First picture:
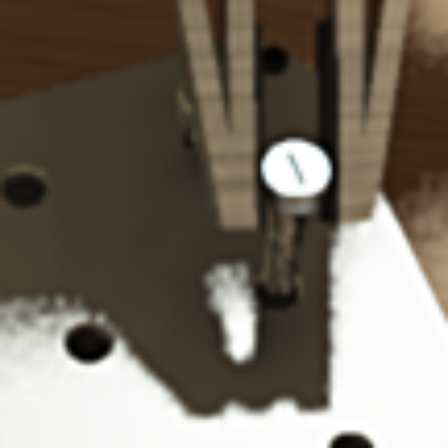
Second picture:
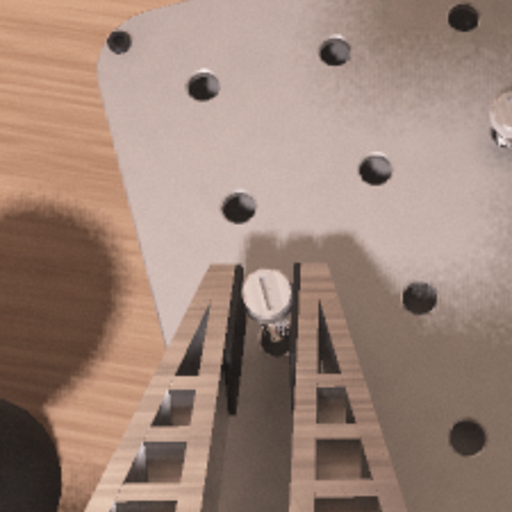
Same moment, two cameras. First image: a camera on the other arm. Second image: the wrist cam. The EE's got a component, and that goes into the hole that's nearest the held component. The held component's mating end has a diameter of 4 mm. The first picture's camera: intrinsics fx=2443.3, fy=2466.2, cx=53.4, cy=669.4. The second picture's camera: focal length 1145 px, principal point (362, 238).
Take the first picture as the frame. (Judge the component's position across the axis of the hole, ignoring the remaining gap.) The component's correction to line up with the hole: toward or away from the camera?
Away
